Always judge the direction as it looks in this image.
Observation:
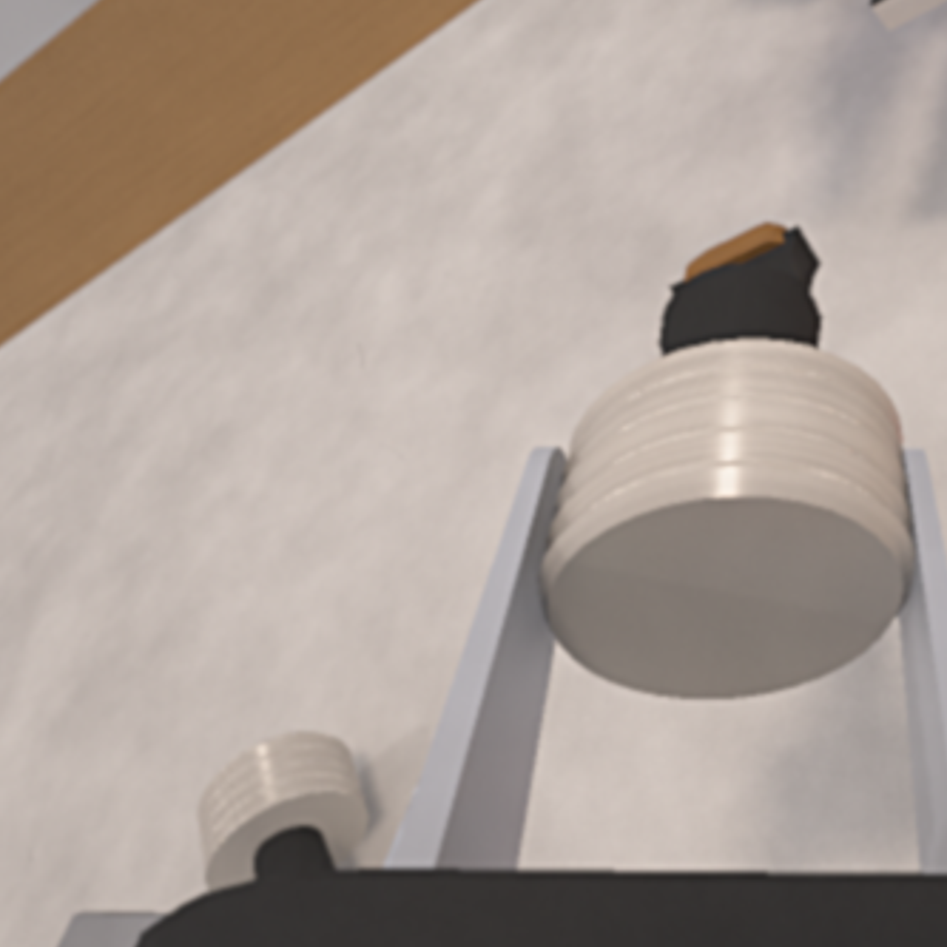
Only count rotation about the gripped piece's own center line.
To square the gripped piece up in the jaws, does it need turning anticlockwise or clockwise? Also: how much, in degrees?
Clockwise, 28.6°
